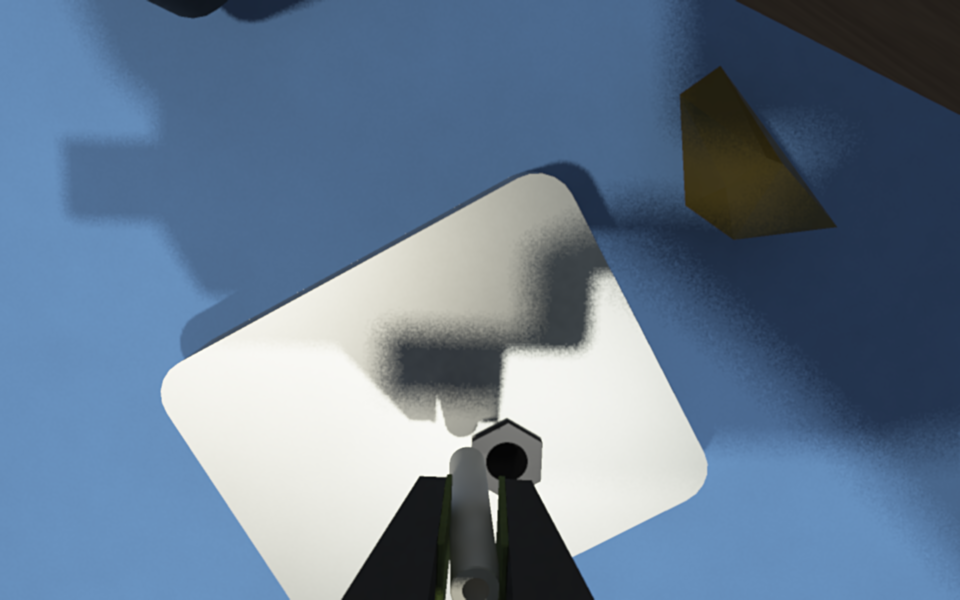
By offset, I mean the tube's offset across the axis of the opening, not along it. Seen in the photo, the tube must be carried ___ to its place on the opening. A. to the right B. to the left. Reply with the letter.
A
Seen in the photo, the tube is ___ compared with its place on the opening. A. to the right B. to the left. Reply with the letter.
B
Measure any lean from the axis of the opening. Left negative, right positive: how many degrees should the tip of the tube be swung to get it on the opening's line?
2°
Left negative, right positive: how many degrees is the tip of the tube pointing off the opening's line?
-2°
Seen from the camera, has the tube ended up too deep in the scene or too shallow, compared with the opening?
Too shallow
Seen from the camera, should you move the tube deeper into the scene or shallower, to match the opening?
Deeper
